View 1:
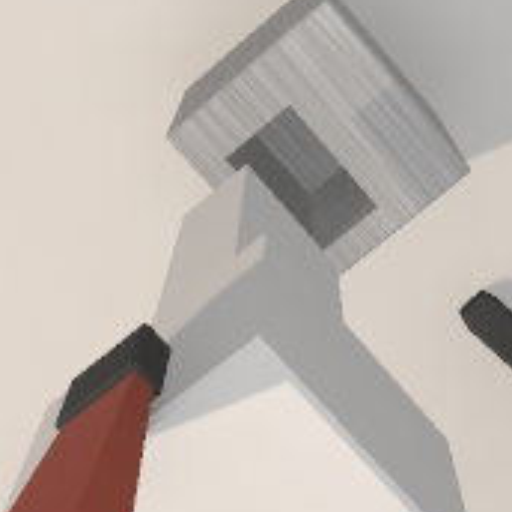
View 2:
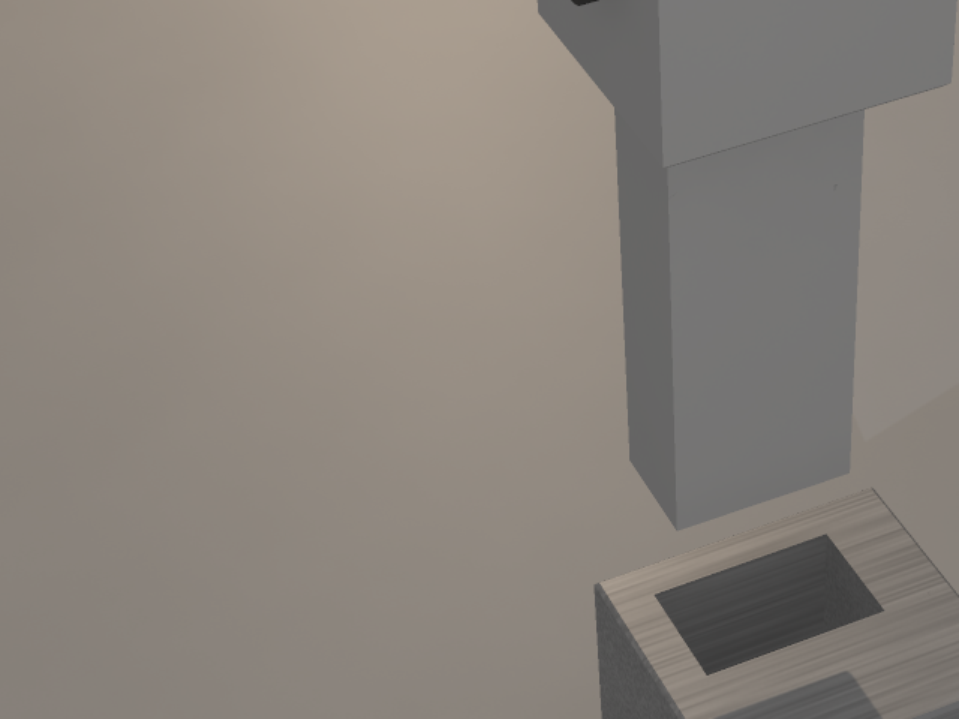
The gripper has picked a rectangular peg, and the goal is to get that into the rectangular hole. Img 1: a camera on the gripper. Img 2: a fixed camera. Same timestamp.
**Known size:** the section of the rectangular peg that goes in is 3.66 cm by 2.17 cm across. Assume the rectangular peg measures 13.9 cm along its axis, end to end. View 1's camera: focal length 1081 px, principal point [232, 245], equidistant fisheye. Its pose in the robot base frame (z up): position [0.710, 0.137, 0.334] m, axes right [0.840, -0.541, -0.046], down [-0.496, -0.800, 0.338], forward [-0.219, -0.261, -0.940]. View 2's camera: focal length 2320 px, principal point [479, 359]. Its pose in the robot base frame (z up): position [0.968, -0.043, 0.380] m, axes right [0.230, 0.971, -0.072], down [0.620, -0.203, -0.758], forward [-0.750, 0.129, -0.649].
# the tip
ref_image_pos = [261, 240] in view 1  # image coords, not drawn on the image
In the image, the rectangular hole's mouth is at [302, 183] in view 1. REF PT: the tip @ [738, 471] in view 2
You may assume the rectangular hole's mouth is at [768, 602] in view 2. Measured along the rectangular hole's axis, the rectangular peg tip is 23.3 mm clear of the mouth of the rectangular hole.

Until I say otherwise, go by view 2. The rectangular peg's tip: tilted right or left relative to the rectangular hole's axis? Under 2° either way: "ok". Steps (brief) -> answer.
Tip at [738, 471]
50 mm back along its center line: [738, 269]
If it were straight, that would be at [738, 269]
The difference has a component of 0.5 px left
At about 5.58 px/mm, that's 0.5 / 5.58 = 0.1 mm
Its back end leans asin(0.1 / 50) = 0° that way
Answer: ok

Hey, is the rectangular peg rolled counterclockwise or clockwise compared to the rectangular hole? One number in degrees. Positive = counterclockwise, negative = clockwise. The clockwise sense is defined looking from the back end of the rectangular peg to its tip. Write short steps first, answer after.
Across its tip, its midline runs from [658, 497] to [817, 445]
Matched to the rectangular hole, that would run from [659, 498] to [817, 444]
So it's rolled about 1° clockwise
Answer: -1

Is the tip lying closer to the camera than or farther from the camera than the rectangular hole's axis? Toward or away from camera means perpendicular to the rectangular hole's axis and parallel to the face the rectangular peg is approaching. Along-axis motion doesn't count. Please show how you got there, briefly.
View 2: tip at [738, 471], rectangular hole at [768, 602]
View 1: tip at [261, 240], rectangular hole at [302, 183]
Let g be the gap along the axis, d the offset away from view 2's camera, and s the offset to the right in view 2
s ≈ -5.9 mm
In view 2 it looks 25.2 mm out along the axis: 0.69 g + 0.73 d + 0.01 s = 25.2
In view 1 it looks -11.6 mm across the axis (right is positive): -0.99 d - 0.17 s = -11.6
Solving: g = 23.1 mm, d = 12.7 mm
Answer: Farther

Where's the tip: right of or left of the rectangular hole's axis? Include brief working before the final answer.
Tip at [738, 471], rectangular hole at [768, 602]
Gap along the axis ≈ 23.3 mm
Pushed straight in, it lands at [738, 555]
Its miss has a component of 29.9 px left
Scale that way ≈ 5.07 px/mm
Offset = 29.9 / 5.07 = 5.9 mm
Answer: Left
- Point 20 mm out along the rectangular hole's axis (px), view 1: [303, 204]
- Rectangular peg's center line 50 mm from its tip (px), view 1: [255, 317]
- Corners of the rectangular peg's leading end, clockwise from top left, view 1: [190, 215], [246, 168], [330, 265], [274, 308]
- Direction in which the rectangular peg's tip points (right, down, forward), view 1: [0.05, -0.34, 0.94]
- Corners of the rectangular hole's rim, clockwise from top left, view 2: [653, 594], [826, 533], [884, 610], [706, 675]
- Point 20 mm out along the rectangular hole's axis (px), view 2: [769, 530]
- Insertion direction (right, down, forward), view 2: [0.07, 0.76, 0.65]
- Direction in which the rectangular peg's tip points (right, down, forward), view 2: [0.07, 0.76, 0.65]
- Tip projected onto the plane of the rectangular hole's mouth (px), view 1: [262, 212]
